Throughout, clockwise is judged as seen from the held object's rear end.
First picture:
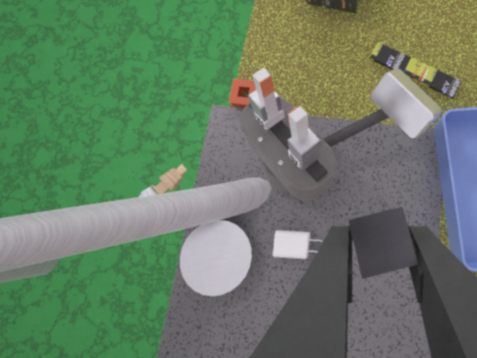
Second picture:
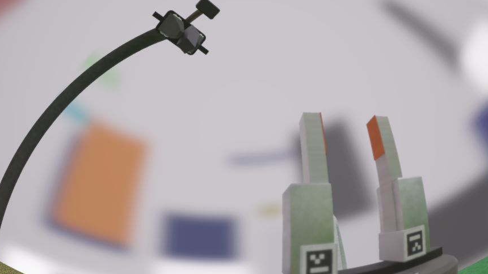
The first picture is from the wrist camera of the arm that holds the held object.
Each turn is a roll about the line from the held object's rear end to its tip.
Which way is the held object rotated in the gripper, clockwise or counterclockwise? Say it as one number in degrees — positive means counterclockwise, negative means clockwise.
14
